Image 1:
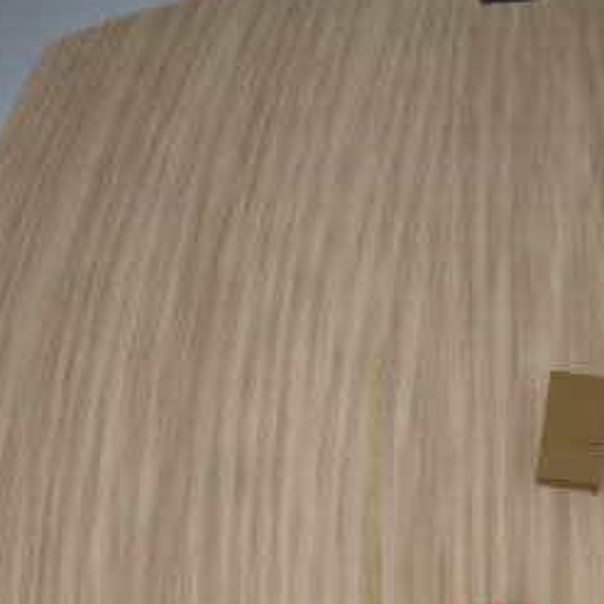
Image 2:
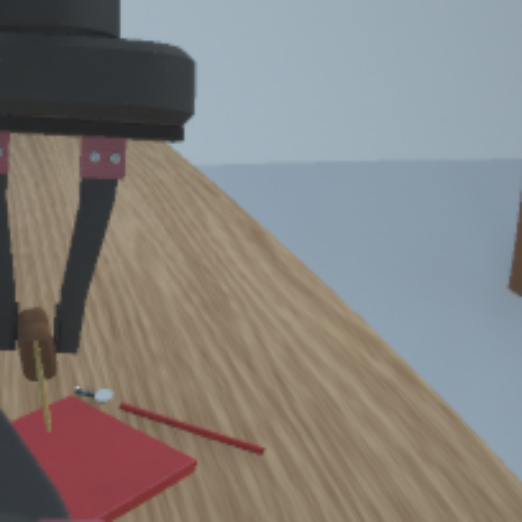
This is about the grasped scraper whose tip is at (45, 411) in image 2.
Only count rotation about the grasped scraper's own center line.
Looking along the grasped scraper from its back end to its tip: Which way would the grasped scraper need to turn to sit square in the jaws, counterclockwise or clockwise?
counterclockwise
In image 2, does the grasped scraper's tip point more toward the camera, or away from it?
toward
